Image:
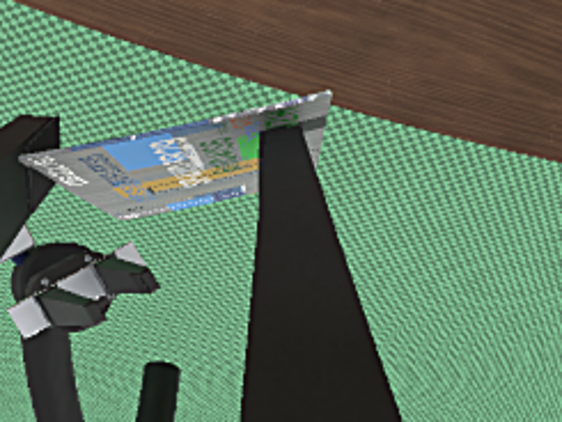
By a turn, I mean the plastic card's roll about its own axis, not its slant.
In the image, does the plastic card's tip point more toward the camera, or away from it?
Away
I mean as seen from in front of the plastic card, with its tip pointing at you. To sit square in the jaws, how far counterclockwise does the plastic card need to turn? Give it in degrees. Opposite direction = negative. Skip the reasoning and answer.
14
